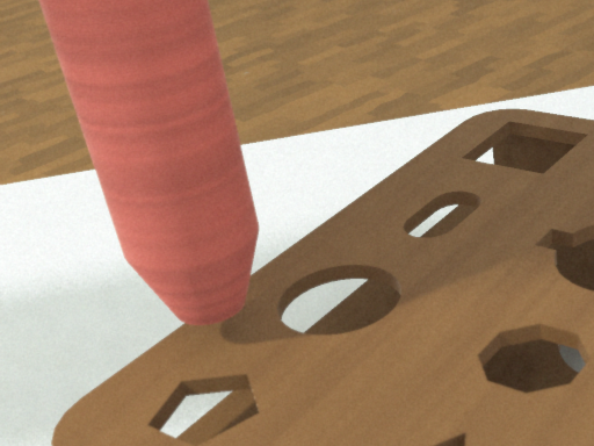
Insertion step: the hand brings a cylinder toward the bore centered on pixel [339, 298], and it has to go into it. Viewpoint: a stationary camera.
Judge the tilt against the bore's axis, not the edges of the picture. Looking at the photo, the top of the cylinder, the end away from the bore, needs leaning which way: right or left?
left
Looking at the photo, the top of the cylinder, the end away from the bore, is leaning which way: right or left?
right
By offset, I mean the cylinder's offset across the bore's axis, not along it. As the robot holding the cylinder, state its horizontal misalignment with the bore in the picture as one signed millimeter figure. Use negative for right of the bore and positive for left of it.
+29 mm
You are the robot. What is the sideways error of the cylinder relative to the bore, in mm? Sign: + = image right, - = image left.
-29 mm
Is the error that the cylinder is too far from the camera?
No
